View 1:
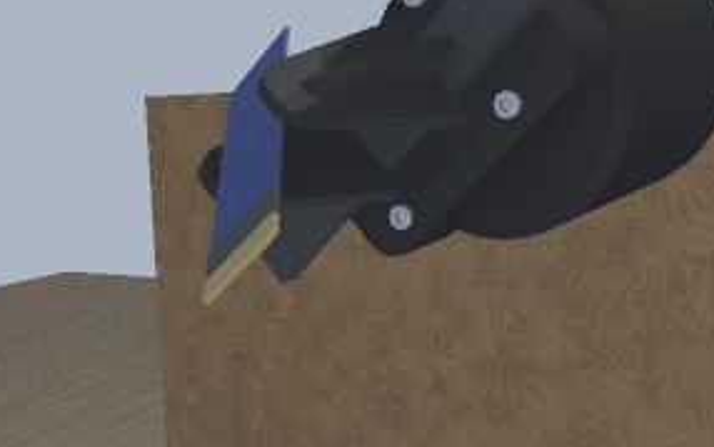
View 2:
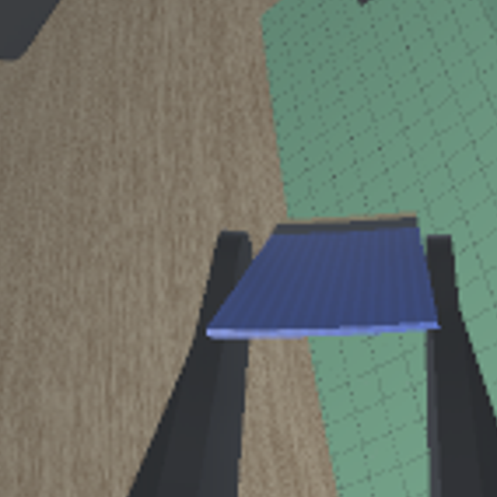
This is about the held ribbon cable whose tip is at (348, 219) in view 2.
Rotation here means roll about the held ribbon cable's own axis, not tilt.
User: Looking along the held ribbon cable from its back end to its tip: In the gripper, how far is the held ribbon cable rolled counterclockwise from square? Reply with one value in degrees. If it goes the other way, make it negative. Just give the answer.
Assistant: +4
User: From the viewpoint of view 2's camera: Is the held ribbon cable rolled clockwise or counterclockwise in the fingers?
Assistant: Counterclockwise
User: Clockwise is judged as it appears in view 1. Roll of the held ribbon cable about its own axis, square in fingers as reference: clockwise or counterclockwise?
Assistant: Clockwise
